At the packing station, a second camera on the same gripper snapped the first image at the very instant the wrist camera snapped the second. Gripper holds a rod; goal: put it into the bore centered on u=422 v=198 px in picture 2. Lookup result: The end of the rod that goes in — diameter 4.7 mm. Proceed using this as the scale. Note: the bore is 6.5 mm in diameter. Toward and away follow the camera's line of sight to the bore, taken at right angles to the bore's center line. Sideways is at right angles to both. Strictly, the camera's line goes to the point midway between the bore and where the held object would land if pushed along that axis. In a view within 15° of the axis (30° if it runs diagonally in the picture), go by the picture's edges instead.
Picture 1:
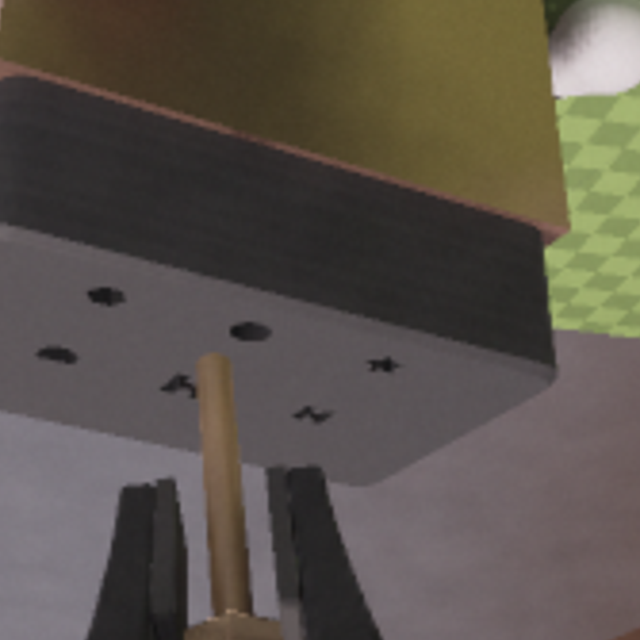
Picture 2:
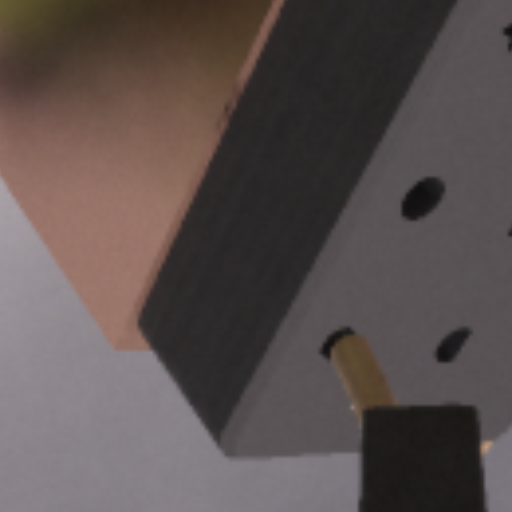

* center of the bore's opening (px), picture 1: (250, 332)
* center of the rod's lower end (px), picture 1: (213, 364)
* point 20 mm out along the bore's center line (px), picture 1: (246, 455)
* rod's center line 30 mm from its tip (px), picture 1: (228, 562)
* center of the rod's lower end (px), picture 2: (350, 350)
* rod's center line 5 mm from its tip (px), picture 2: (362, 378)
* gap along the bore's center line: 14.8 mm
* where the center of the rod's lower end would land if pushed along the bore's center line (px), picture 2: (286, 272)
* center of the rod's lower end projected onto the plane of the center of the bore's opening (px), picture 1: (218, 268)
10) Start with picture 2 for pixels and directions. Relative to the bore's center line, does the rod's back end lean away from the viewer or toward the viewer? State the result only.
toward
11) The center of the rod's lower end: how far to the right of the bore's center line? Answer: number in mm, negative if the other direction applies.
-18.5
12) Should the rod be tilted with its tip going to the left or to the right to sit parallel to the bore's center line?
left
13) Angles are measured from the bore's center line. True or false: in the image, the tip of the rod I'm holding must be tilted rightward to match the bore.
False
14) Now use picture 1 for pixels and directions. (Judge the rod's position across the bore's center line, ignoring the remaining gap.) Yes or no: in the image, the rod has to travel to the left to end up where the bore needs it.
No
